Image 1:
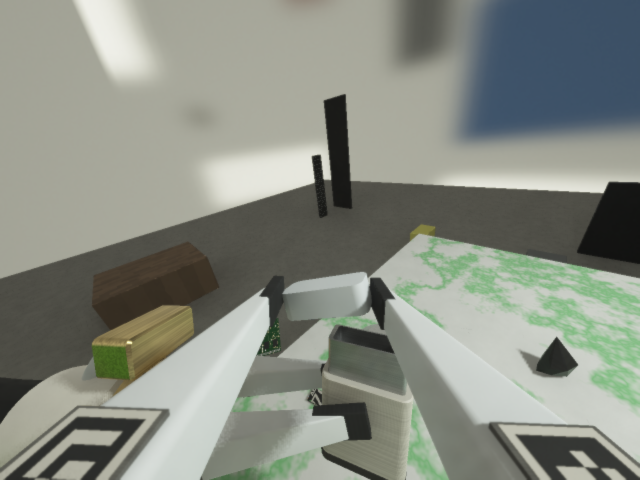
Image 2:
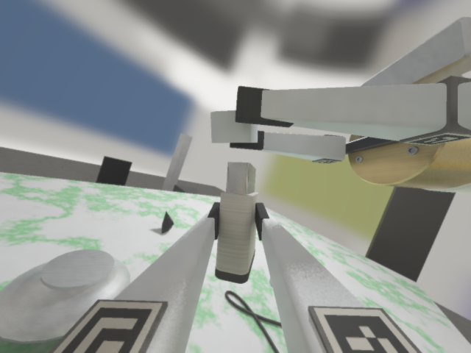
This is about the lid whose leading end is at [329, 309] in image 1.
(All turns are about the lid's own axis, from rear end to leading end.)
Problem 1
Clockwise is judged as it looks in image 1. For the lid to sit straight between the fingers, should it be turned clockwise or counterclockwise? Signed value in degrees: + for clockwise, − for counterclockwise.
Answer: -19
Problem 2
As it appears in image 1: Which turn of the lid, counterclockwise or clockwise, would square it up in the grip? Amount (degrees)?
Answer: 19 degrees counterclockwise
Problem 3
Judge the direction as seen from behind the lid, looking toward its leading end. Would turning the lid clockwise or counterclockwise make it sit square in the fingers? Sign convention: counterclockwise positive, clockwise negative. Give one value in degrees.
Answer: 19
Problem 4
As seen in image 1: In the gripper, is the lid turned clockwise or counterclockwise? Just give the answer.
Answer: Clockwise
